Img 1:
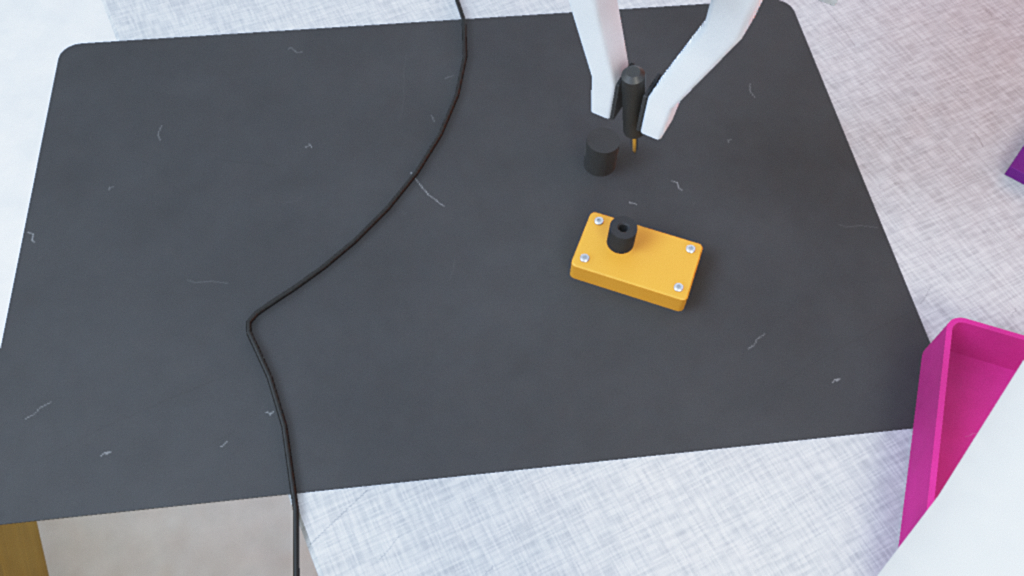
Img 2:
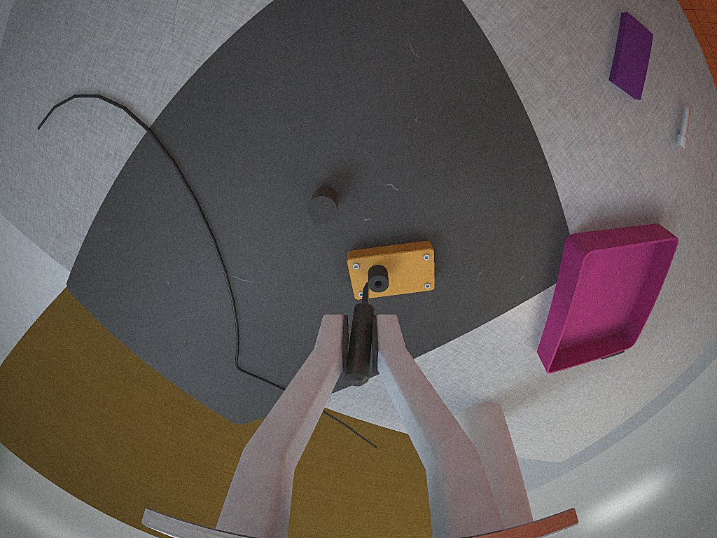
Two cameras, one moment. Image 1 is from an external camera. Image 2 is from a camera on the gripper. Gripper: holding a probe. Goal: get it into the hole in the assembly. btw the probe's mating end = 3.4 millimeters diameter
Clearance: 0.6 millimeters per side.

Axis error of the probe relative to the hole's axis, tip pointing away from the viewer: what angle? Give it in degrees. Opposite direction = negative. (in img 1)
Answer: 7

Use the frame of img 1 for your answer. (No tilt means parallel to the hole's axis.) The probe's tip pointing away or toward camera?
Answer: away

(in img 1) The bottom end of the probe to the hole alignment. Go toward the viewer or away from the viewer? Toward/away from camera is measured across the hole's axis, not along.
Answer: Toward

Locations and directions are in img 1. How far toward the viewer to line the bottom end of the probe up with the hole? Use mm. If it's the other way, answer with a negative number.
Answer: 22.5

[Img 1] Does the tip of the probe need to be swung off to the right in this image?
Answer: No.
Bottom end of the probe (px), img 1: (634, 153)
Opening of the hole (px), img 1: (623, 227)
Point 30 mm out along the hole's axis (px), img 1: (632, 188)
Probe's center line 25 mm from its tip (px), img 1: (634, 121)
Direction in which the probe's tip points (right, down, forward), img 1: [0.13, 0.44, 0.89]
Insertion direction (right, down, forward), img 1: [-0.02, 0.53, 0.85]
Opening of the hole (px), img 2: (378, 284)
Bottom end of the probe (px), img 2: (367, 282)
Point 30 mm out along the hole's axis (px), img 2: (381, 315)
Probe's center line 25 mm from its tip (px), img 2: (363, 319)
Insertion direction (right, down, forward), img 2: [0.00, -0.56, 0.83]
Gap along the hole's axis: 27.4 mm
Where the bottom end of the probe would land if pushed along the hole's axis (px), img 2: (366, 255)
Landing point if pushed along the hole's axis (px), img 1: (626, 190)
